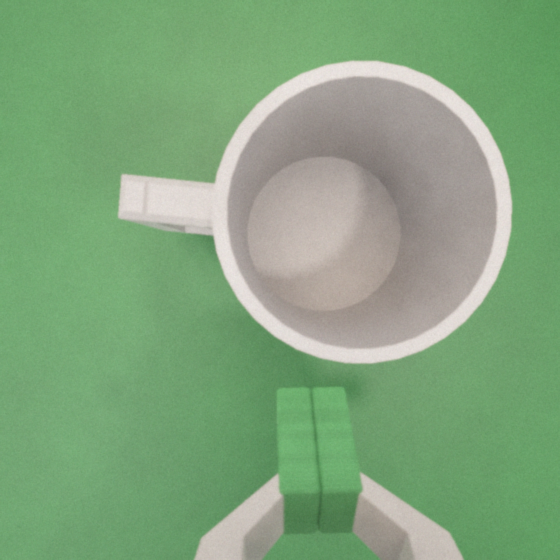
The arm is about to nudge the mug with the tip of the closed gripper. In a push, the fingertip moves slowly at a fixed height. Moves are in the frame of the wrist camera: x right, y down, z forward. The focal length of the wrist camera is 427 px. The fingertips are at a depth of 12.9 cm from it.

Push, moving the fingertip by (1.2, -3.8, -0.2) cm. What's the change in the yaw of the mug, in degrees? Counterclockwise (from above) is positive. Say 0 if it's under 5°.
15

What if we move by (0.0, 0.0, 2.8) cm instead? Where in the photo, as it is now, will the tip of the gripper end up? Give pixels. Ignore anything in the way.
(304, 385)

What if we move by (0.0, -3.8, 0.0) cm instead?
(309, 284)

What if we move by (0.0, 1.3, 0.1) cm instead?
(309, 449)

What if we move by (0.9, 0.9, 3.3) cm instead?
(326, 406)

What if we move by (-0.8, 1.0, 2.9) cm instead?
(283, 412)

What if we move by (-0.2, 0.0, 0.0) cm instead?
(304, 409)
